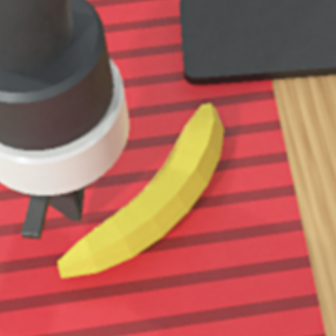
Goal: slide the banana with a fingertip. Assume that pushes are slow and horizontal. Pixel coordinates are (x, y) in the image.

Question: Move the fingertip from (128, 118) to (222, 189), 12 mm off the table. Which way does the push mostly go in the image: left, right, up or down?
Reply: right

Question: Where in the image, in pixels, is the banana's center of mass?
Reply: (160, 194)

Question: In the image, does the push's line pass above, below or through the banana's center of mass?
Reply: Above it

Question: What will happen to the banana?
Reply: It slides, and turns clockwise by about 40° (seen from above).
